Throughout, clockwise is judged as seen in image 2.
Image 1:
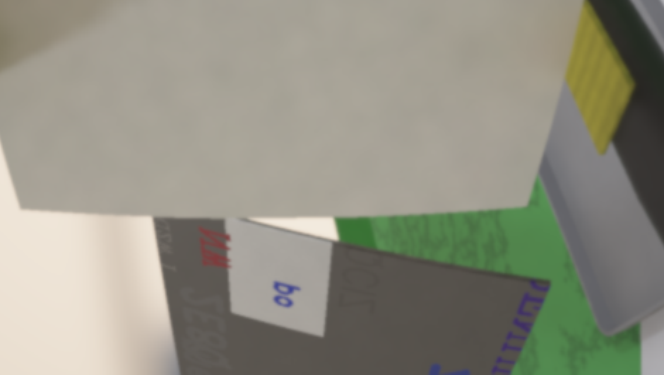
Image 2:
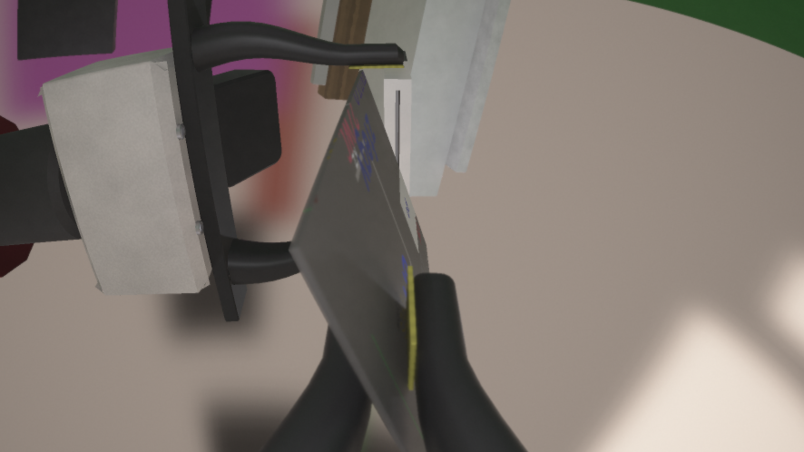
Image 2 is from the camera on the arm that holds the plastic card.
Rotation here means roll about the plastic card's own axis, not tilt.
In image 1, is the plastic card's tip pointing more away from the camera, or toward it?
Toward

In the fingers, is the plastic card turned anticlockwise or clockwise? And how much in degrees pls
Anticlockwise, 19°
